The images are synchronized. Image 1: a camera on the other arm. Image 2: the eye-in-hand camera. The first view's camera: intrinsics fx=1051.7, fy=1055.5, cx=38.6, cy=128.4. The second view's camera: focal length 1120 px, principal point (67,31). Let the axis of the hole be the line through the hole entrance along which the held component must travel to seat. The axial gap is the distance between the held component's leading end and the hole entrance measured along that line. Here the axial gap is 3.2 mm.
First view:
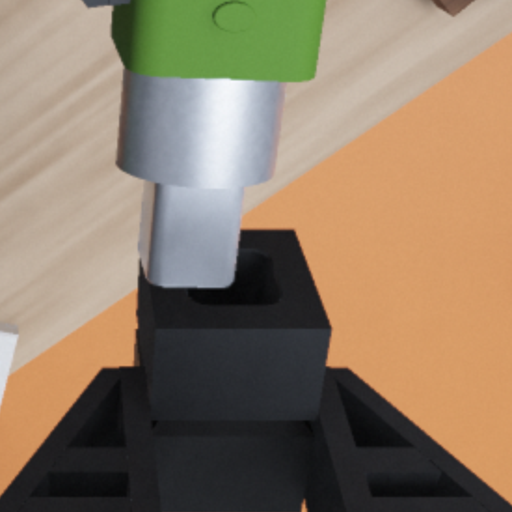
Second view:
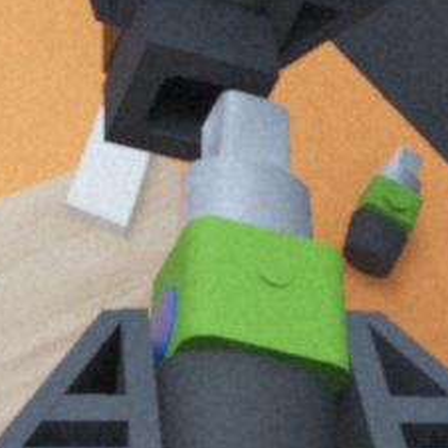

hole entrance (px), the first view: (230,275)
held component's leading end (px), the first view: (184,267)
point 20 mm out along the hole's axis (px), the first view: (251,75)
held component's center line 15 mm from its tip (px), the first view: (202,102)
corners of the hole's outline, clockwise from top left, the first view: (179,249), (266,249), (284,303), (190,303)
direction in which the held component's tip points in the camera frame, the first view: [-0.05, 0.94, 0.33]
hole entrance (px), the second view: (189,109)
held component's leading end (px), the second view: (245,118)
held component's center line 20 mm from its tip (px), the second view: (244,280)
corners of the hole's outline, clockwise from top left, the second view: (167,72), (239,91), (211,144), (141,127)
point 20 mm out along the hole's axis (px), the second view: (203,248)
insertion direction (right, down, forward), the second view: [0.02, -0.60, 0.80]
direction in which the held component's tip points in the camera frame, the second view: [0.12, -0.70, 0.71]
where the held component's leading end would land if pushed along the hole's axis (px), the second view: (242,98)
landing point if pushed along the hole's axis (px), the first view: (181,297)
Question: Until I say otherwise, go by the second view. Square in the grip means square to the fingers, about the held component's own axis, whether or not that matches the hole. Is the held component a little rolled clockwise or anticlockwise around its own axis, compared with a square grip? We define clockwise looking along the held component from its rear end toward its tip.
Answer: clockwise
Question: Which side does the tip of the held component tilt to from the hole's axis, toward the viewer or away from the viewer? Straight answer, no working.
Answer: toward
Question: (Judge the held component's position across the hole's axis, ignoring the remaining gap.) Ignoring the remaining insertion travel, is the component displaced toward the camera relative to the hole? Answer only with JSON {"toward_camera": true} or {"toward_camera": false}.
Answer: {"toward_camera": true}
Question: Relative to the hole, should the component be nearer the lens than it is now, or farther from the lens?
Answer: Farther
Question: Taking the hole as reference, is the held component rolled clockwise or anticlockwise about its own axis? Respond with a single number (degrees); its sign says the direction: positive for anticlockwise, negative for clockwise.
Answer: 2
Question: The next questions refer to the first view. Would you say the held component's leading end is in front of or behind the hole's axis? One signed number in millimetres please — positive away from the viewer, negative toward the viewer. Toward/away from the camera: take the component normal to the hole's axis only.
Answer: -4.1
